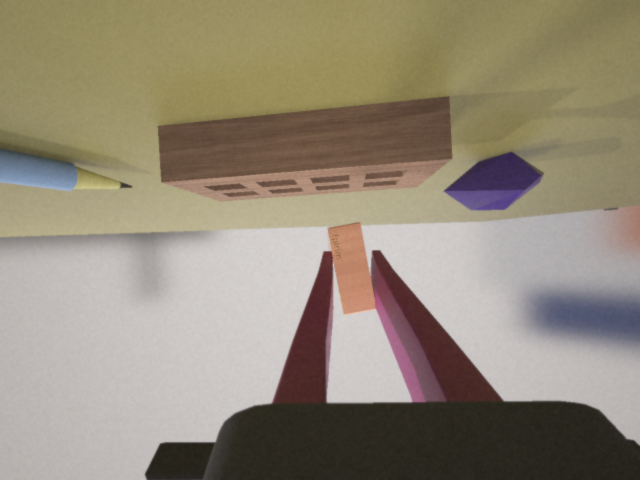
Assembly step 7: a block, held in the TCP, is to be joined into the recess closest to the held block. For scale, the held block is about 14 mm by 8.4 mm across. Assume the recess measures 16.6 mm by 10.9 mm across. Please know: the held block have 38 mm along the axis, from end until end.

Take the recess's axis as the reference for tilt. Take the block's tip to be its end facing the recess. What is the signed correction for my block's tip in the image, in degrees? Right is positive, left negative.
7°
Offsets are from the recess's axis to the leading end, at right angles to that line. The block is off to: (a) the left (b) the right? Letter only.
b
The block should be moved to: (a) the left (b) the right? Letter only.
a
